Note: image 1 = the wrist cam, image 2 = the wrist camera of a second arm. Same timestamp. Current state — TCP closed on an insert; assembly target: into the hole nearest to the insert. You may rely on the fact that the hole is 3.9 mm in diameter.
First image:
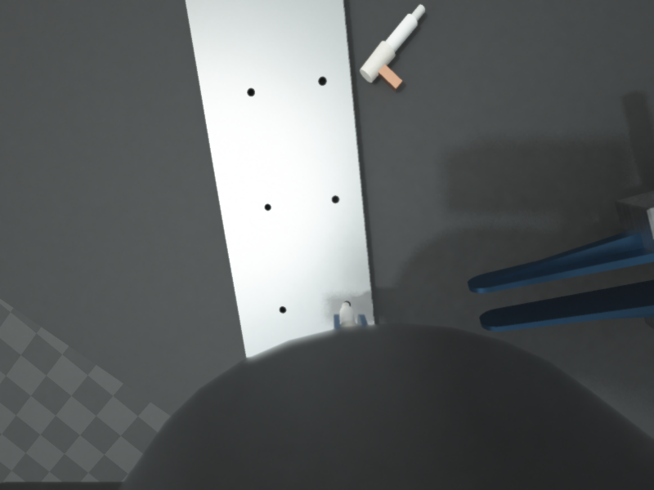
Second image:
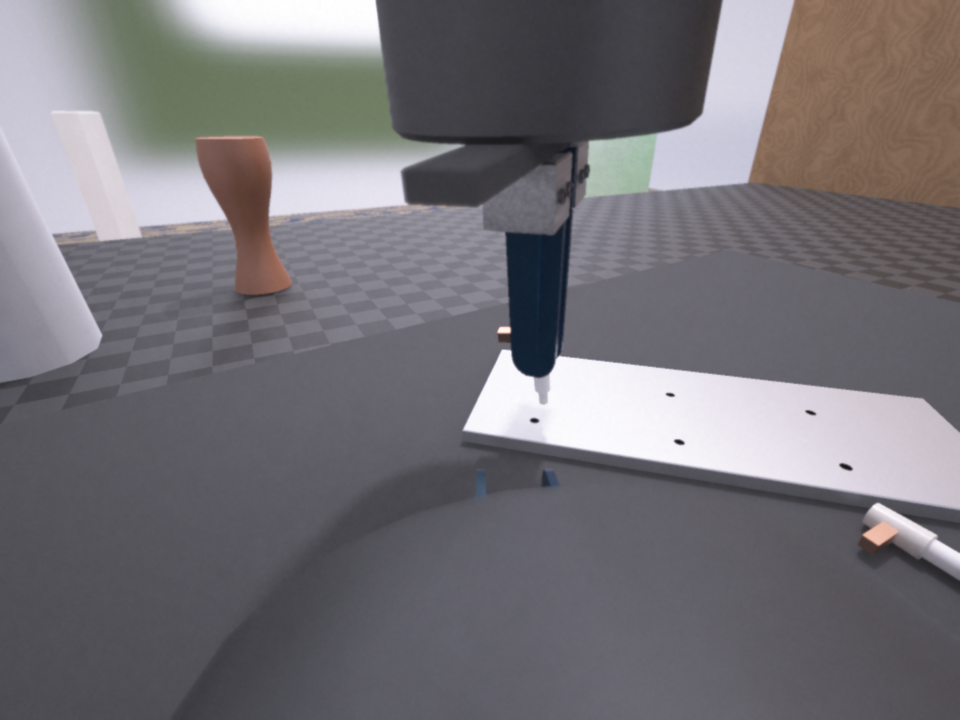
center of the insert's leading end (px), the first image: (345, 305)
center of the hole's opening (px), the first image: (346, 304)
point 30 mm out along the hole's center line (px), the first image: (345, 332)
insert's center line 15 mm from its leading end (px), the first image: (347, 322)
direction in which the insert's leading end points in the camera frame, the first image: [0.00, -0.27, 0.96]
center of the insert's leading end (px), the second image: (543, 402)
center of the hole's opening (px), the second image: (534, 420)
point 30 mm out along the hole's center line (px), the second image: (539, 350)
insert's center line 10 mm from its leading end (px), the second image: (541, 379)
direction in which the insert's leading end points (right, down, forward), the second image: [0.13, 0.86, 0.50]
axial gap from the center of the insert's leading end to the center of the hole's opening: 8.7 mm
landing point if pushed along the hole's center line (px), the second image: (542, 421)
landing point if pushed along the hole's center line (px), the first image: (345, 299)
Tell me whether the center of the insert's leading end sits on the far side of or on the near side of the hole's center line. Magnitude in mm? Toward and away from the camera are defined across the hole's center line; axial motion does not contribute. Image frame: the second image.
near side, 0.1 mm
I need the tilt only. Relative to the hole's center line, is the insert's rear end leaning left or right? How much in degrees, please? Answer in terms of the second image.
left, 7.3°
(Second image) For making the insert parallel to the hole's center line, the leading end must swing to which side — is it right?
no
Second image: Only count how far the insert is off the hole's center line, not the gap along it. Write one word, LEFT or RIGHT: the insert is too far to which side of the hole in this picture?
RIGHT
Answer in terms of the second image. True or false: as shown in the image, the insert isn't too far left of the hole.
True
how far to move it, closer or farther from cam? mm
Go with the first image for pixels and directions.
farther, 2.9 mm
